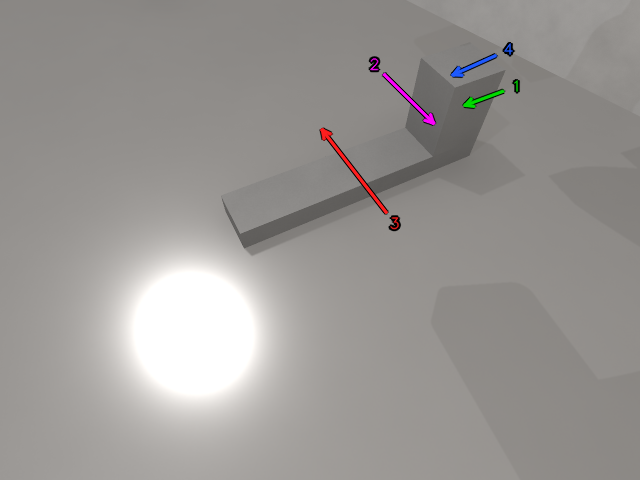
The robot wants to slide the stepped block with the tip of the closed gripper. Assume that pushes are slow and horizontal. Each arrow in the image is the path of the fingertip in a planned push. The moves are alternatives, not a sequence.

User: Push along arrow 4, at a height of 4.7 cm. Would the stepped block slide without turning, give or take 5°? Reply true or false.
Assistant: true

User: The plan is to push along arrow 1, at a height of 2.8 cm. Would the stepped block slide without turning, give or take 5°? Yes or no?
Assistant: Yes

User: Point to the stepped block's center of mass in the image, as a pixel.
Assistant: (394, 144)
